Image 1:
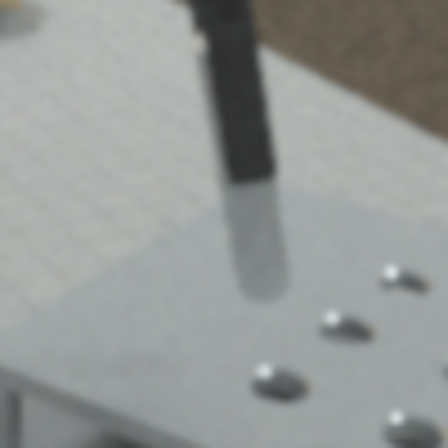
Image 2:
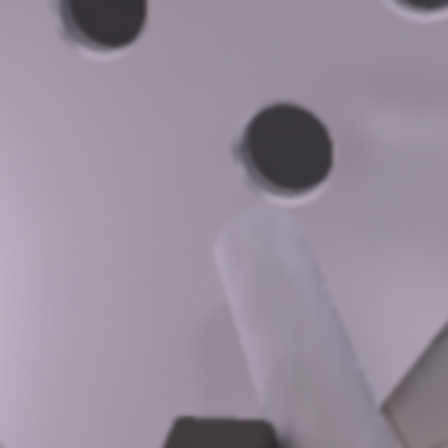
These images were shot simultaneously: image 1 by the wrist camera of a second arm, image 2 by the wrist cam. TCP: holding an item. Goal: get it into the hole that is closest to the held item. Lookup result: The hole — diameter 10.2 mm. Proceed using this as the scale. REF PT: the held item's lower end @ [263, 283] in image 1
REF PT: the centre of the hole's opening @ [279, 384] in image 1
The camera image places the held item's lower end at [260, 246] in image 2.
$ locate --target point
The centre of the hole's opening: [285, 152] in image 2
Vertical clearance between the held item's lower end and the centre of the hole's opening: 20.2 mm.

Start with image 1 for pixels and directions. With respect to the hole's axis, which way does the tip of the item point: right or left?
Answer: right
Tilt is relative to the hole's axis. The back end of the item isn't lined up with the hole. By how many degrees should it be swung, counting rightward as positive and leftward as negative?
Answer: +8°
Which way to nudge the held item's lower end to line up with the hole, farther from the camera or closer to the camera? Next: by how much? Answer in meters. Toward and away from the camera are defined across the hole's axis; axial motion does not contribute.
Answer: 0.0027 m farther
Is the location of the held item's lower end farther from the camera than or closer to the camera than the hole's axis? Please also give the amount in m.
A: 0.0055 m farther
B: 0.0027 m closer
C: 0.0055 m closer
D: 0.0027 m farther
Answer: B
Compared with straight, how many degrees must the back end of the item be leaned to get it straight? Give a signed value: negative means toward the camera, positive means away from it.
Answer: +24°
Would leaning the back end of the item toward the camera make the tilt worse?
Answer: Yes
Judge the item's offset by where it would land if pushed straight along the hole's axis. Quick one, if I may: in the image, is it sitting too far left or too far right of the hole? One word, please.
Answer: left
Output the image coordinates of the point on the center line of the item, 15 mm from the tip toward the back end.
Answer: [254, 223]
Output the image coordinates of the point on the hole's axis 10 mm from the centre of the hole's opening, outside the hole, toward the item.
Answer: [284, 333]
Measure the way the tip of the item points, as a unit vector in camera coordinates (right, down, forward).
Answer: [0.15, 0.72, 0.68]
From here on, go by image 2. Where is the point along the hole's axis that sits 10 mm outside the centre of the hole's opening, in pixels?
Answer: [263, 174]
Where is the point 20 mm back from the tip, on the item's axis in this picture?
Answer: [299, 354]
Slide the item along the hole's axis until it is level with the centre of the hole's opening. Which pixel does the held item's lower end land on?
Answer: [304, 193]
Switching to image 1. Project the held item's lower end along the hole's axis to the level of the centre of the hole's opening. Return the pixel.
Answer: [255, 390]
